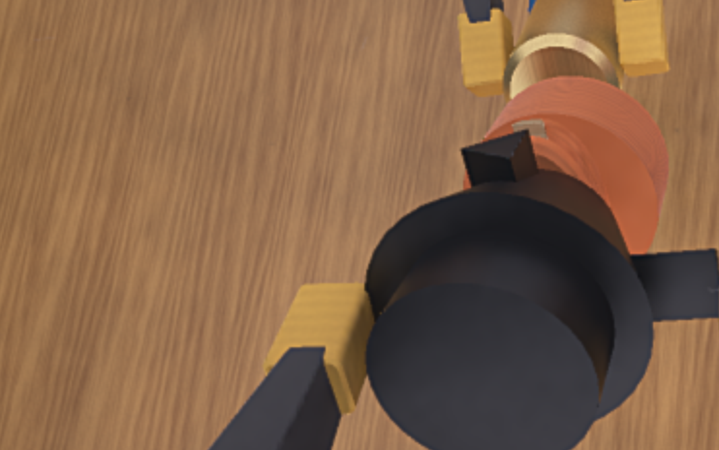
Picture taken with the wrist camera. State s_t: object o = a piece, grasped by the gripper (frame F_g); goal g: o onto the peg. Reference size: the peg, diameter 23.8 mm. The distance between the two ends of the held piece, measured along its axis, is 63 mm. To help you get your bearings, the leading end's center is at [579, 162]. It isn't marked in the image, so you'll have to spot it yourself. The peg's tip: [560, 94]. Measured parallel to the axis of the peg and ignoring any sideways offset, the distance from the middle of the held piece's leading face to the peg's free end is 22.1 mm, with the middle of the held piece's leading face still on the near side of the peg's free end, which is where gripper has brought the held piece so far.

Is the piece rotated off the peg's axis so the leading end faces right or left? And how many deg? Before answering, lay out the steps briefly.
Leading end at [579, 162]
50 mm back along its center line: [509, 320]
If it were straight, that would be at [539, 337]
The difference has a component of 33.7 px left
At about 7.47 px/mm, that's 33.7 / 7.47 = 4.5 mm
Its tail end leans asin(4.5 / 50) = 5° that way, so its leading end points right
Final answer: 5° right

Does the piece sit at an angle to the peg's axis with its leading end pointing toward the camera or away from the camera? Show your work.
If it were straight, the piece would be seen about 29° from end-on
It's seen about 28° from end-on
Its tail end leans 29 - 28 = 1° toward the camera, so its leading end points away from the camera
Final answer: Away

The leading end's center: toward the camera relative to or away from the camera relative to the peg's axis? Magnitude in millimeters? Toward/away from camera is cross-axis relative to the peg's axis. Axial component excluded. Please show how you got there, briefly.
Leading end at [579, 162], peg at [560, 94]
Gap along the axis ≈ 22.1 mm
Pushed straight on, it lands at [591, 110]
Its miss has a component of 6.7 px away from the camera
Scale that way ≈ 4.54 px/mm
Offset = 6.7 / 4.54 = 1.5 mm
Final answer: 1.5 mm away

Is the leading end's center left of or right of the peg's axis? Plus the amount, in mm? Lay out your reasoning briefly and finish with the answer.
Leading end at [579, 162], peg at [560, 94]
Gap along the axis ≈ 22.1 mm
Pushed straight on, it lands at [591, 110]
Its miss has a component of 34.3 px right
Scale that way ≈ 5.02 px/mm
Offset = 34.3 / 5.02 = 6.8 mm
Final answer: 6.8 mm right

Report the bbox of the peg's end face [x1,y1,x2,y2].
[510, 46, 610, 139]

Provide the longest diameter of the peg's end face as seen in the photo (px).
102

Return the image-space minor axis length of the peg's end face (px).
91

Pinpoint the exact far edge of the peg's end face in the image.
[549, 137]

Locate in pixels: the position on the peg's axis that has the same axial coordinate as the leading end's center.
[544, 145]

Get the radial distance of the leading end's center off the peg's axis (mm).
7.0
